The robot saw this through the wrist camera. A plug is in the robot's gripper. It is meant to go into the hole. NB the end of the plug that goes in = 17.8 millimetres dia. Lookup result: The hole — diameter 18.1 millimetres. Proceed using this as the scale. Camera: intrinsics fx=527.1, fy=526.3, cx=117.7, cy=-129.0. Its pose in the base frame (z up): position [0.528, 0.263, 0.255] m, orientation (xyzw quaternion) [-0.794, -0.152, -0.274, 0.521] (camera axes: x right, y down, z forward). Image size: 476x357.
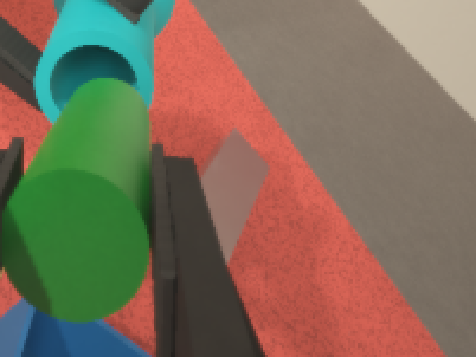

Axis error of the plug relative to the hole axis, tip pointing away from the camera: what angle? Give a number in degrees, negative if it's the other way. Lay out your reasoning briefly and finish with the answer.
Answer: If it were straight, the plug would be seen about 34° from end-on
It's seen about 27° from end-on
Its back end leans 34 - 27 = 7° toward the camera, so its tip points away from the camera
Final answer: +7

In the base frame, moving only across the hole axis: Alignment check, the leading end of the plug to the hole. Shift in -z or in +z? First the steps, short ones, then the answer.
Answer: Move right ≈ -3.8 mm, along [0.87, -0.16, 0.46]
Move away from the camera ≈ 0.0 mm, along [0.42, -0.25, -0.87]
z: -3.8 × 0.46 + 0.0 × -0.87 = -1.7 mm
Final answer: -z

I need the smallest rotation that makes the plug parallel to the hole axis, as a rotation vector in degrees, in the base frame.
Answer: [5, 0, 7]

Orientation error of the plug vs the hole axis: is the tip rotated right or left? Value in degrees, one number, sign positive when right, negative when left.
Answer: +4

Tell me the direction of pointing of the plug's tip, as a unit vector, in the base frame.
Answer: [0.36, 0.90, -0.24]

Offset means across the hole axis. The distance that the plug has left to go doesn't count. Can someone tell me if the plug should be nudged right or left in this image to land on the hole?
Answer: It should be nudged left.

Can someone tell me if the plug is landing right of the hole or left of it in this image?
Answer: It's landing right of it.
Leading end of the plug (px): [107, 120]
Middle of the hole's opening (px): [93, 86]
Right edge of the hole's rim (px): [137, 95]
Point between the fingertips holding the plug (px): [86, 174]
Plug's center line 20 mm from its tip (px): [89, 184]
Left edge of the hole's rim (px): [50, 77]
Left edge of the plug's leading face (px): [66, 110]
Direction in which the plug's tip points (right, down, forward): [0.11, 0.00, 0.99]
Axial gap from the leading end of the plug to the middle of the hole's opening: 10.0 mm
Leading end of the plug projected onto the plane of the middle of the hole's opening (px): [111, 90]
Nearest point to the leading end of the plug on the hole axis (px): [87, 116]
